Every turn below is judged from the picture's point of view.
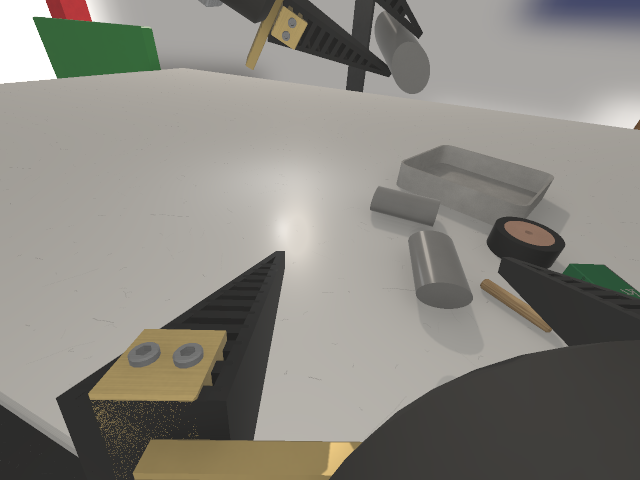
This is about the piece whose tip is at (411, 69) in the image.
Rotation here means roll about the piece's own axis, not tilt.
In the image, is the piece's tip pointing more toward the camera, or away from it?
toward

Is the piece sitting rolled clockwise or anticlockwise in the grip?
clockwise
